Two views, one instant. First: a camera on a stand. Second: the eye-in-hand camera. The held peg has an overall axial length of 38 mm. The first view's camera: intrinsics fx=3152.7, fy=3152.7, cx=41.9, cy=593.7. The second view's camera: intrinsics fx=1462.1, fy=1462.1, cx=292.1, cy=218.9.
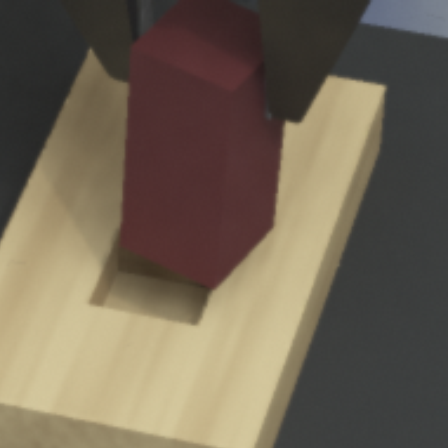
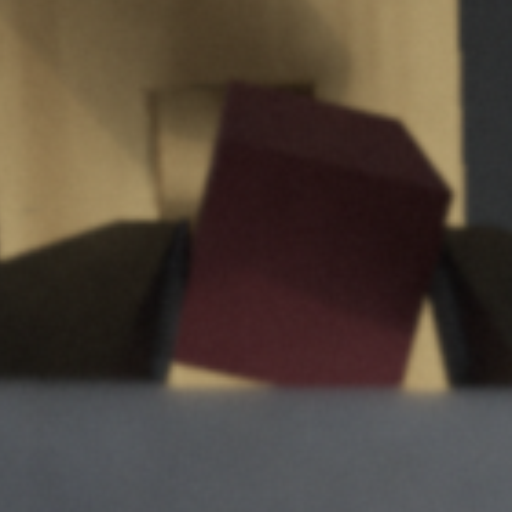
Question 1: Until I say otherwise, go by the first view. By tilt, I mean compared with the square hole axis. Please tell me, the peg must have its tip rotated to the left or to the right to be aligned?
To the right.
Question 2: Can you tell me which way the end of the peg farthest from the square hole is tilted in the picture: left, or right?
Right
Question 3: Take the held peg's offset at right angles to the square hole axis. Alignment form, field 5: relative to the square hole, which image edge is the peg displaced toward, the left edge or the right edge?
Right edge
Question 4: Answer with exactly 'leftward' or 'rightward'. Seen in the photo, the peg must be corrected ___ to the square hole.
leftward
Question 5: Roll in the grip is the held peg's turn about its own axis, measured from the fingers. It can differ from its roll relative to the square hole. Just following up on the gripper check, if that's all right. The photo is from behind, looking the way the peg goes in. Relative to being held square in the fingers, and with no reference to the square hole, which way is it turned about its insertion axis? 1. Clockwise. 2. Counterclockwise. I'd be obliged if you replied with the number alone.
1
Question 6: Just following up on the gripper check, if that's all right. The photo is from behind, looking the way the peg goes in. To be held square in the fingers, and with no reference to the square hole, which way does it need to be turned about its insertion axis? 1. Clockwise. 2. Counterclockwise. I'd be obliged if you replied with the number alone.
2
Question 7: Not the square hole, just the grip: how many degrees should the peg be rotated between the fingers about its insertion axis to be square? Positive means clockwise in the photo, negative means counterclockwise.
-13°
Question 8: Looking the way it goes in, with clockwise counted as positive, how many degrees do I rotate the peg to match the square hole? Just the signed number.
-17
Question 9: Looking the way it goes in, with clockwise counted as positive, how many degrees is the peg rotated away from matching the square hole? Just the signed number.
+17
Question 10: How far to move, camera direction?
1.4 mm away from the camera.
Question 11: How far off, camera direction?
1.4 mm too close to the camera.
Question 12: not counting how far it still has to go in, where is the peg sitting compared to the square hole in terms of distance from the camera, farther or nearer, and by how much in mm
nearer, 1.4 mm
